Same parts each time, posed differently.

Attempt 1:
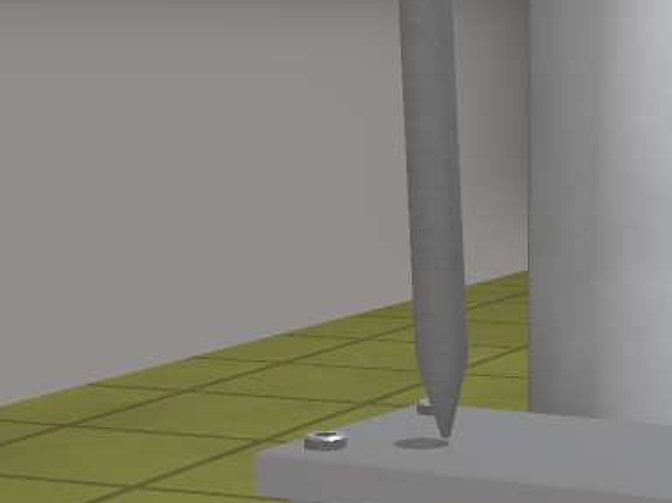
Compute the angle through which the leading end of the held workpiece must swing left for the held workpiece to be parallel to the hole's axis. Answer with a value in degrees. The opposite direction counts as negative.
2

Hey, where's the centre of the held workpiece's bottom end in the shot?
[445, 437]

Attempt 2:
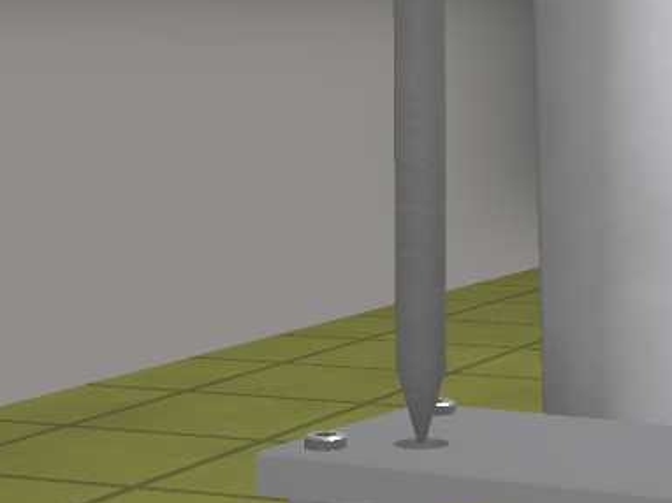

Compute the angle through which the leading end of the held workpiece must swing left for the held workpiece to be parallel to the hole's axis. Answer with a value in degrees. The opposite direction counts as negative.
0

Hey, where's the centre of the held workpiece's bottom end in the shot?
[421, 442]

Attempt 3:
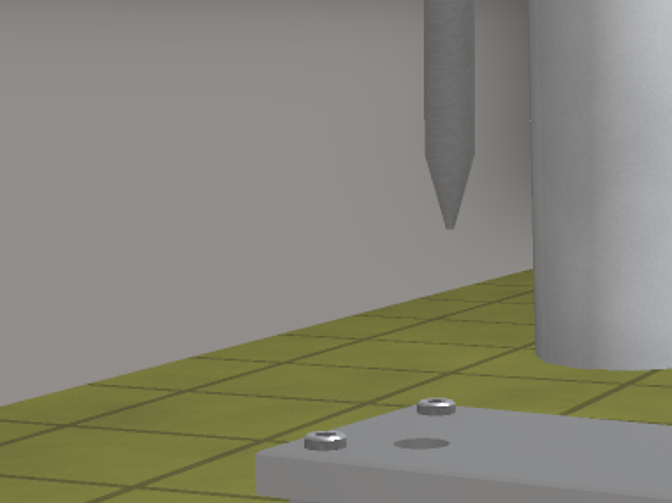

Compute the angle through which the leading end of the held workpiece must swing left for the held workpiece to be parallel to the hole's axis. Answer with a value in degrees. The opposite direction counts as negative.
0

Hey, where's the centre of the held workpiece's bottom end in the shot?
[450, 229]

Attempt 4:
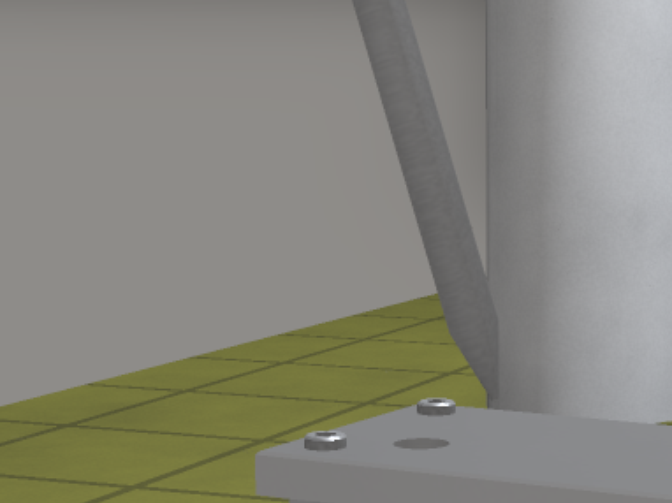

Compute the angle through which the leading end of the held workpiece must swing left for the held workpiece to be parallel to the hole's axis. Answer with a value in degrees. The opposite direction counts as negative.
16

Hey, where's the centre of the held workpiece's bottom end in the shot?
[495, 399]

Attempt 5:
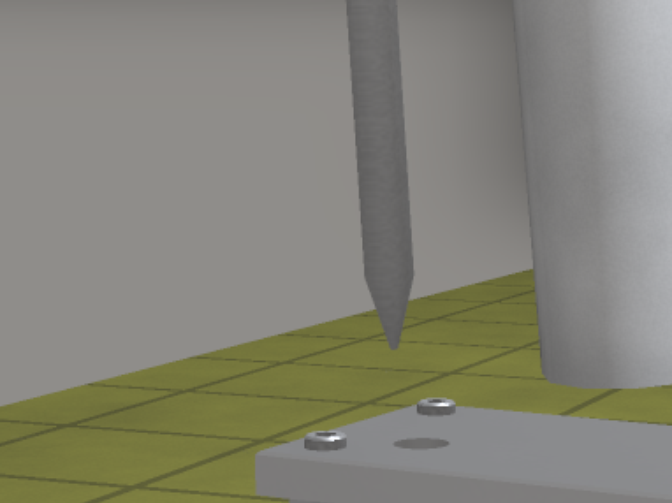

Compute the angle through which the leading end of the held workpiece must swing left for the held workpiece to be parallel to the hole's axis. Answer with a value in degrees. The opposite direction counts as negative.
3

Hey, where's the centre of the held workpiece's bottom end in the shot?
[394, 348]

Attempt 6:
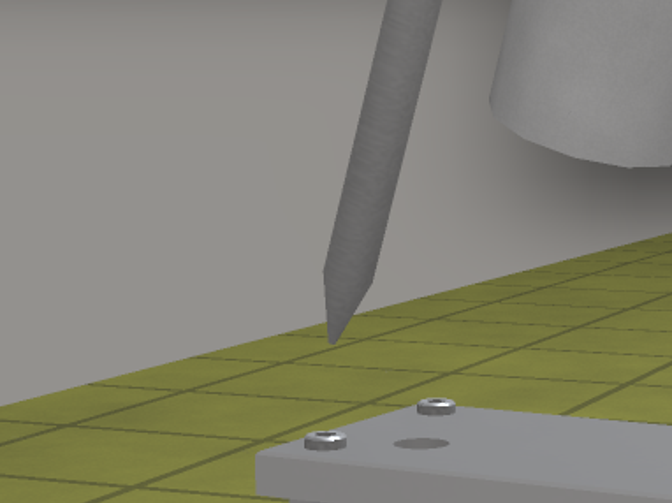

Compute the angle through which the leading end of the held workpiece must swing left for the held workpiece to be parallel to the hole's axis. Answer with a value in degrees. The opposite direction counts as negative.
-13

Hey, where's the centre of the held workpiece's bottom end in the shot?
[332, 342]

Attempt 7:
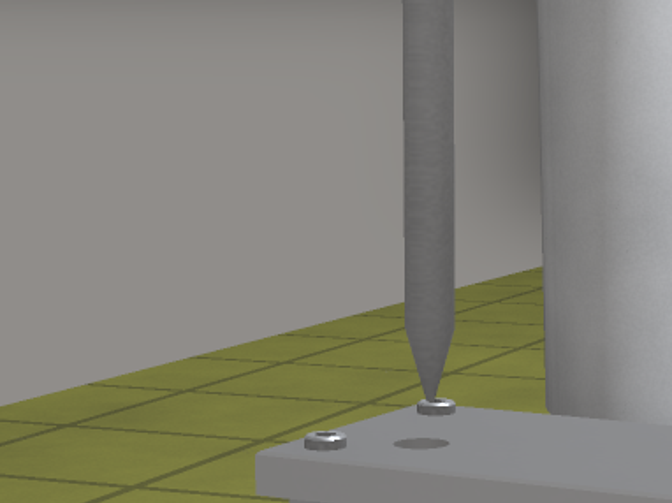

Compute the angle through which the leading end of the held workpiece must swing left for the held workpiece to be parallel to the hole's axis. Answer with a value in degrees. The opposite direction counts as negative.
0

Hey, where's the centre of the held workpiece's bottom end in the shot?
[430, 401]

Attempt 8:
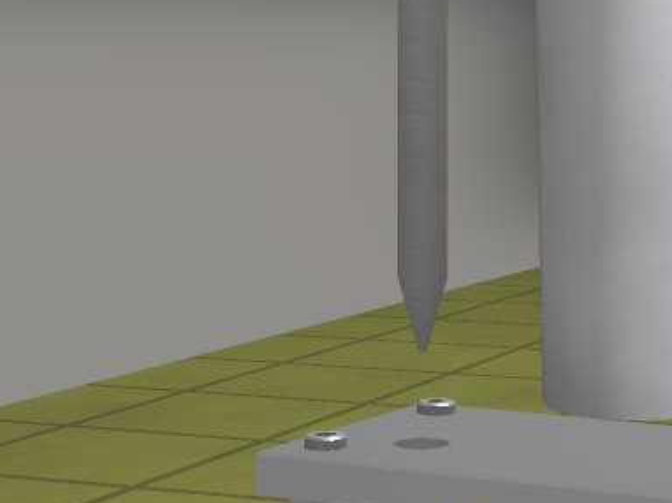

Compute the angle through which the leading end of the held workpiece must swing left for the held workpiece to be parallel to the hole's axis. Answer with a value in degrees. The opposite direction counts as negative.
0

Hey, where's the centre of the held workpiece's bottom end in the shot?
[422, 351]
